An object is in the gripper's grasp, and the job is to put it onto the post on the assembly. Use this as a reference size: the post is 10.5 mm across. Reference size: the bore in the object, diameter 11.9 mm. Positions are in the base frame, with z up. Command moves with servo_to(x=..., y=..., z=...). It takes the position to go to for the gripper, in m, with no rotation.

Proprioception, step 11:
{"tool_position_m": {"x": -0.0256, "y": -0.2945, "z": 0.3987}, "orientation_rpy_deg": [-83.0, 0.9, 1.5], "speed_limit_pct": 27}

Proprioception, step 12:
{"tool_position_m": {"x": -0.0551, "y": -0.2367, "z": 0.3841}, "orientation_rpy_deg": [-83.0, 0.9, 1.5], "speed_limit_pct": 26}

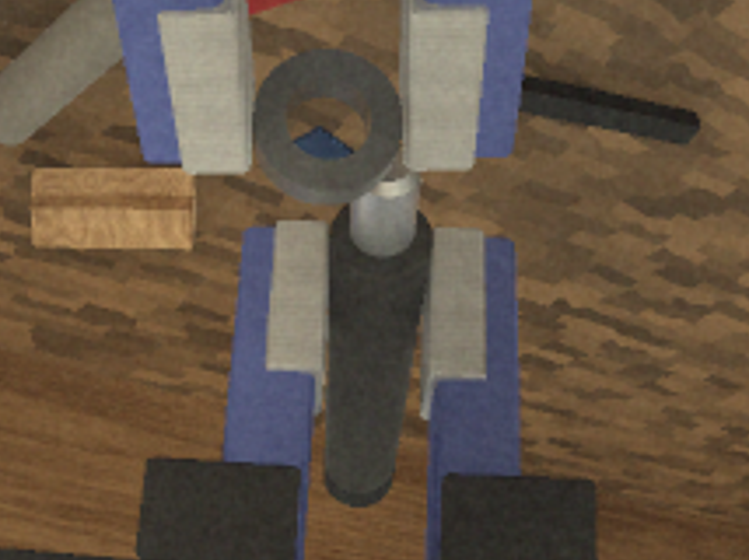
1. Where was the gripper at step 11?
{"x": -0.0256, "y": -0.2945, "z": 0.3987}
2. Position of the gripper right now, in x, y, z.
{"x": -0.0551, "y": -0.2367, "z": 0.3841}
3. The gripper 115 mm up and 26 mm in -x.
servo_to(x=-0.0811, y=-0.2367, z=0.4991)
